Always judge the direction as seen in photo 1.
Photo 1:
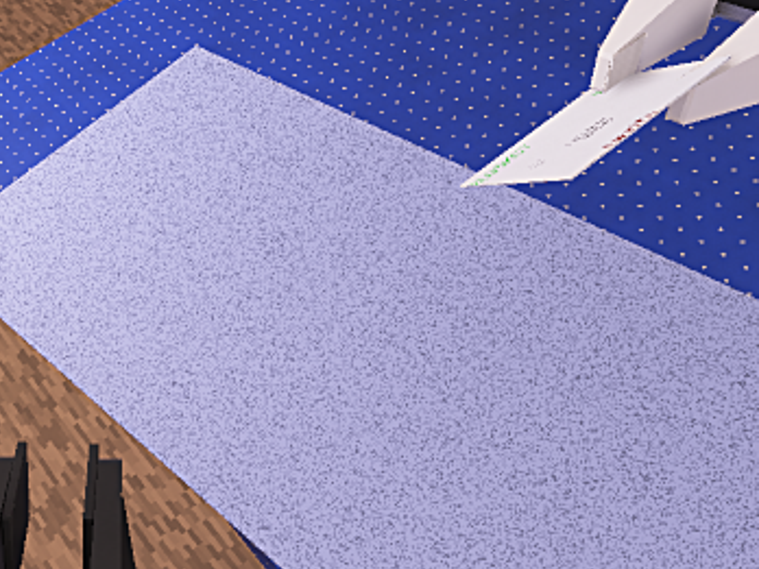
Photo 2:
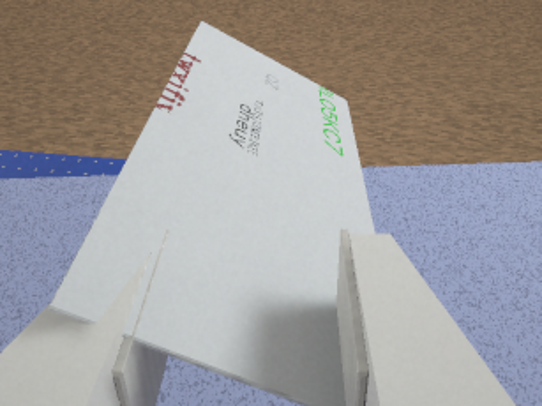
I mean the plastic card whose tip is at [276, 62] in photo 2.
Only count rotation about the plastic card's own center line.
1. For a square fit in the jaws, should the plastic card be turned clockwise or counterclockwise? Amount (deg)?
clockwise, 32°

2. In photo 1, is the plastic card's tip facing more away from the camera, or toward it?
toward

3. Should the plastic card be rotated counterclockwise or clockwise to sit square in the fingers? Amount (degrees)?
clockwise, 32°
